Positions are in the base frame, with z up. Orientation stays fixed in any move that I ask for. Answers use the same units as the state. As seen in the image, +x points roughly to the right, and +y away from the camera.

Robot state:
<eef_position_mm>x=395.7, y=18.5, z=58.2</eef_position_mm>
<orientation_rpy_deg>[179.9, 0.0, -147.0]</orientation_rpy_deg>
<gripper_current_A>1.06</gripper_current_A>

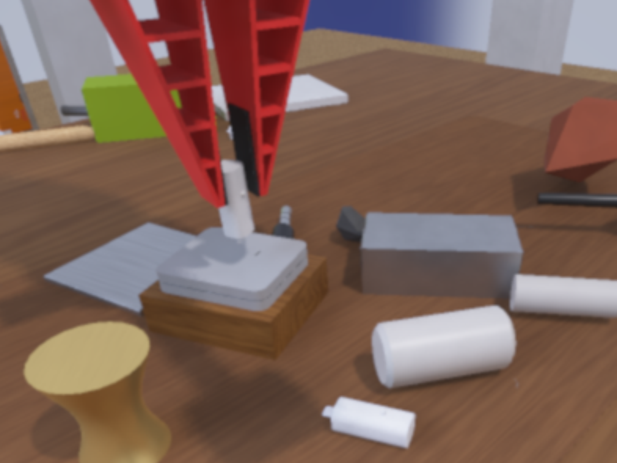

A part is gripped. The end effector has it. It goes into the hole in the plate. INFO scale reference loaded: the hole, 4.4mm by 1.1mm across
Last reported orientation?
[179.9, 0.0, -147.0]
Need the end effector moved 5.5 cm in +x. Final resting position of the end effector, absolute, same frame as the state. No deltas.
x=450.7, y=18.5, z=58.2
